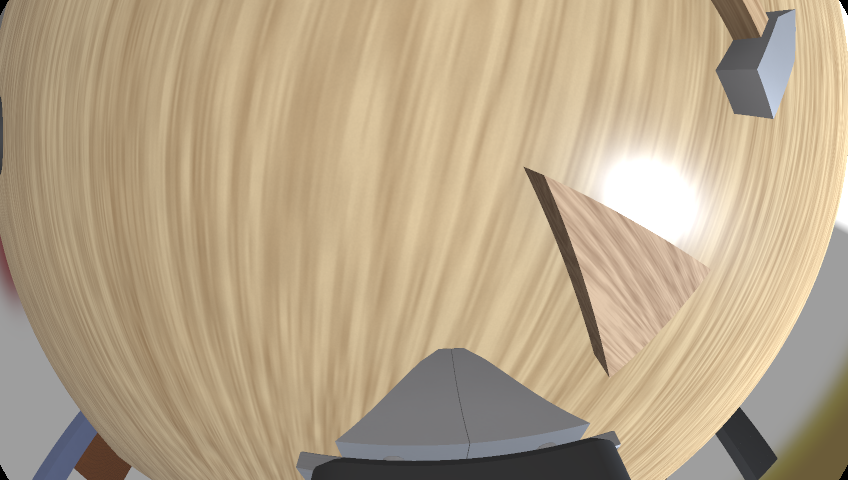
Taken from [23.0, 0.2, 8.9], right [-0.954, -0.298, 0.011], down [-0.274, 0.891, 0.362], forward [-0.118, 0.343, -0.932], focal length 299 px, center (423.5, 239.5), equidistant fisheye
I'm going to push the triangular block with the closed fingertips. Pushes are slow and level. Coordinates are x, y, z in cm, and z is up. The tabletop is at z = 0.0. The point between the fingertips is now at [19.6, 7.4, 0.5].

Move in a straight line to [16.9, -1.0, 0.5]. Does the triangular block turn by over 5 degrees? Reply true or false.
true

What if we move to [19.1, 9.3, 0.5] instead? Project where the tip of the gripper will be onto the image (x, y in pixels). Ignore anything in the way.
[446, 386]

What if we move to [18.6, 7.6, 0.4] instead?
[472, 359]

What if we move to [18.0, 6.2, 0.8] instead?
[503, 342]
